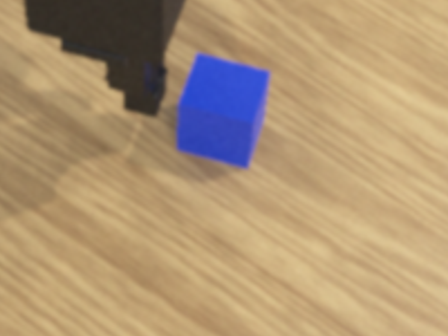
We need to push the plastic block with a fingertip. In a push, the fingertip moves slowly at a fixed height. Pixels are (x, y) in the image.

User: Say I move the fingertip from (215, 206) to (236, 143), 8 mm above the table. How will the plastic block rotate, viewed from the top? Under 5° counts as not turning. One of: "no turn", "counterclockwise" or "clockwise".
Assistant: counterclockwise
